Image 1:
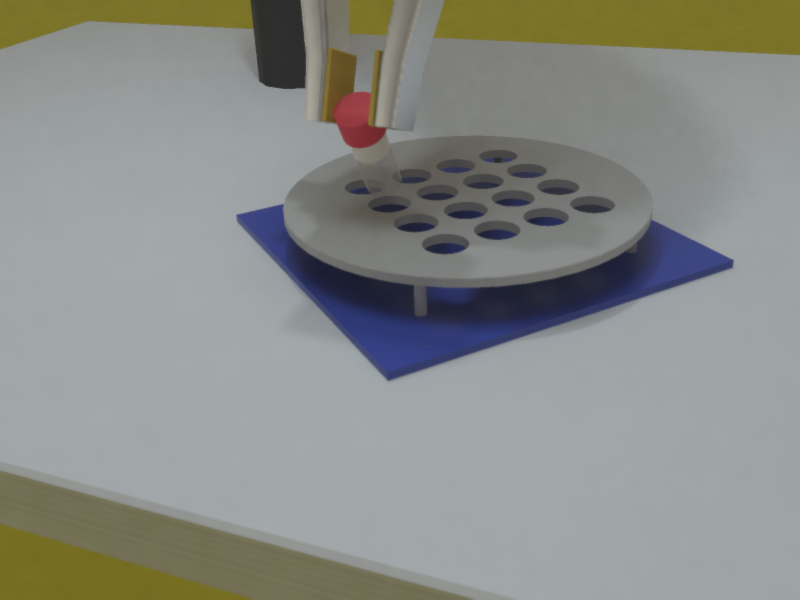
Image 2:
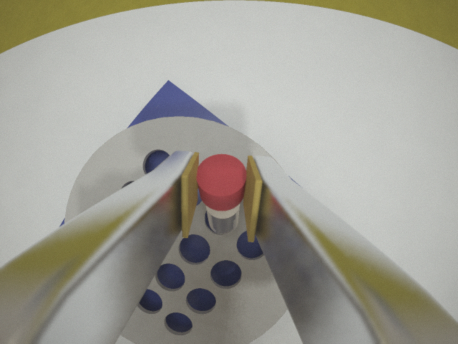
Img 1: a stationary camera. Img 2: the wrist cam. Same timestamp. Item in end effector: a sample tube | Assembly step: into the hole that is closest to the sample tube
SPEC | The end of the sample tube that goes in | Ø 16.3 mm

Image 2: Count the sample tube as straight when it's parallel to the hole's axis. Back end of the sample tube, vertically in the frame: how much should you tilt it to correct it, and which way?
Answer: 30.4°, down

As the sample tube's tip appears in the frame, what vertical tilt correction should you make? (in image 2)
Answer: Tip tilted up
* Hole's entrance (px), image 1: (389, 203)
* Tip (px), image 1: (384, 183)
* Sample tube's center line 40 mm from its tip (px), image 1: (361, 123)
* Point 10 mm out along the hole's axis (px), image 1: (388, 183)
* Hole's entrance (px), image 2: (220, 219)
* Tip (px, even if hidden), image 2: (223, 221)
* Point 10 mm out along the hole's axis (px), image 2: (220, 221)
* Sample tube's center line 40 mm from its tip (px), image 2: (221, 185)
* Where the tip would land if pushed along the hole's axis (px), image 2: (223, 219)
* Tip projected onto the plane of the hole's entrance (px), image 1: (385, 203)

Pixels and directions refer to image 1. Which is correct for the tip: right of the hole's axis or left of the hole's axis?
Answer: Left

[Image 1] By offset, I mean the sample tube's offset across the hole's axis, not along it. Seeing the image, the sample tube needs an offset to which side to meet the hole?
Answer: The right
